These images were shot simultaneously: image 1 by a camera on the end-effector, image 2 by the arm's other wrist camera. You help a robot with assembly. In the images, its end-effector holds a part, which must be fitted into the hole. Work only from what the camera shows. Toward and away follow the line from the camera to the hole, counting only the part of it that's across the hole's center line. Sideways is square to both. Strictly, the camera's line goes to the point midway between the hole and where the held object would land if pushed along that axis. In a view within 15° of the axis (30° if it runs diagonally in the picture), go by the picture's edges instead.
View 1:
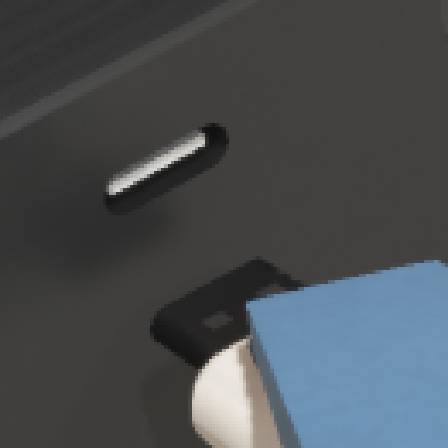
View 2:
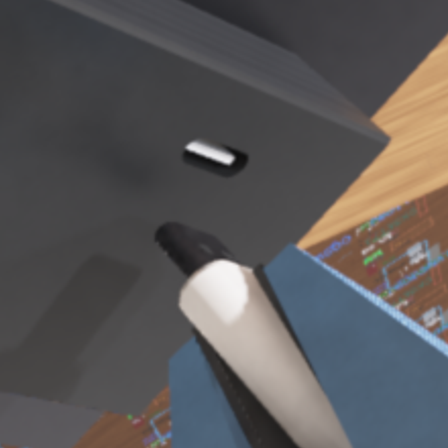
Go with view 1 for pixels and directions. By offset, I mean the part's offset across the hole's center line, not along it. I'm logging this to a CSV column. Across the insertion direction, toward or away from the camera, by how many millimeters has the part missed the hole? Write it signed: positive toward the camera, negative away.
-4.3

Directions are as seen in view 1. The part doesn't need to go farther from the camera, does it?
No, it doesn't.

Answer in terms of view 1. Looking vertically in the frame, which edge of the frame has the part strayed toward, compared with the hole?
The bottom edge

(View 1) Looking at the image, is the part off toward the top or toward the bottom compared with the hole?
It's off toward the bottom of the image.

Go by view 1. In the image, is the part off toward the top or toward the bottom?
Bottom
